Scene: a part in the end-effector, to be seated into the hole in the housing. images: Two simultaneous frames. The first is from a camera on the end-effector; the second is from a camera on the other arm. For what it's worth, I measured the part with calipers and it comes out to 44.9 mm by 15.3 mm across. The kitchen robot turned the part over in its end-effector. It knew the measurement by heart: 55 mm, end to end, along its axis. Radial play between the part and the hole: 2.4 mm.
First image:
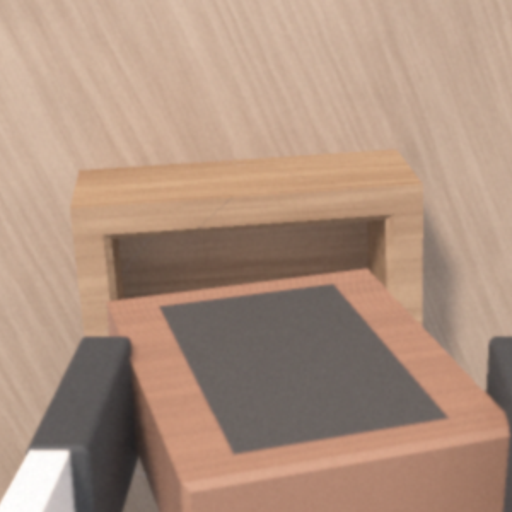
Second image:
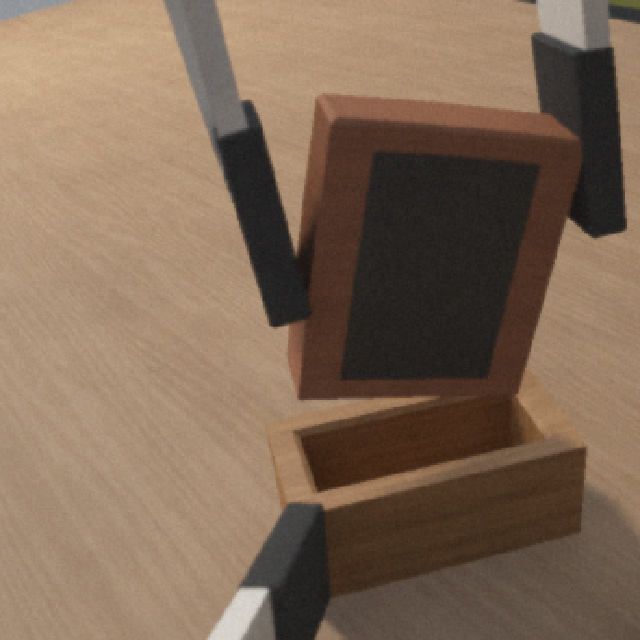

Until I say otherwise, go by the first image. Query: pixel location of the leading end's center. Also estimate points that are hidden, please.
(240, 323)

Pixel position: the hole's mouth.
(252, 283)

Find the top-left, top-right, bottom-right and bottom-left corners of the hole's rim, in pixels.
(110, 241), (387, 221), (387, 323), (121, 343)

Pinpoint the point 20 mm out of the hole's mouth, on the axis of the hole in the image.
(262, 326)

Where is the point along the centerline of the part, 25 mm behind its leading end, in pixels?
(284, 394)

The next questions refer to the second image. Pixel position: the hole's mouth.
(420, 433)

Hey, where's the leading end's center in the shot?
(401, 378)

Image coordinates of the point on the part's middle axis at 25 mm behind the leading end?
(422, 267)

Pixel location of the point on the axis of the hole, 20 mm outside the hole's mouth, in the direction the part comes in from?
(415, 353)

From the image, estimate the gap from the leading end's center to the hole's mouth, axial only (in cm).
1.6

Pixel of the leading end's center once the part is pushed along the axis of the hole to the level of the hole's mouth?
(406, 439)

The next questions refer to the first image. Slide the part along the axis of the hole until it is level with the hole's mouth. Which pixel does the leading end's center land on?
(234, 289)

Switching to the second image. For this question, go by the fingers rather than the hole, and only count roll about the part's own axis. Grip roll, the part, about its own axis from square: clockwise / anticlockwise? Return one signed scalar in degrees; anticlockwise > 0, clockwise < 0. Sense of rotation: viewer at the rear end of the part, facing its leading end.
-1

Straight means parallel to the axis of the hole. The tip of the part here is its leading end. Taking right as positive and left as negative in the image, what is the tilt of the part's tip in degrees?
-12°

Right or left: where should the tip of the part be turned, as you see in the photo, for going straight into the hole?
right

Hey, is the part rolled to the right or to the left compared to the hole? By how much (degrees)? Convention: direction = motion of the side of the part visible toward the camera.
2 degrees left

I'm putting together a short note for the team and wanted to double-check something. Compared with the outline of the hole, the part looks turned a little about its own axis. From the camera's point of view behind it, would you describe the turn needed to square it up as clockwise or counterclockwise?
Counterclockwise

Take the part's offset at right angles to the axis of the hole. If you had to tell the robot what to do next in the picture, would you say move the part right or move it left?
I'd say move it right.

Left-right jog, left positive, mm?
-3 mm

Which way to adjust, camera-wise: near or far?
Far.

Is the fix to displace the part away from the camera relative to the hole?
Yes

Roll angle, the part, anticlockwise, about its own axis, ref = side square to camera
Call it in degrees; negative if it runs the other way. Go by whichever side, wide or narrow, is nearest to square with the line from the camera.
20

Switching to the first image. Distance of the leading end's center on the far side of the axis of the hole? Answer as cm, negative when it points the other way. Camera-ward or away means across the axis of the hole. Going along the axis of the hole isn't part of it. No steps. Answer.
0.1

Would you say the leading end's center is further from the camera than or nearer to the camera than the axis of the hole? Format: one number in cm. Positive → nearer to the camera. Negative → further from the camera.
-0.1
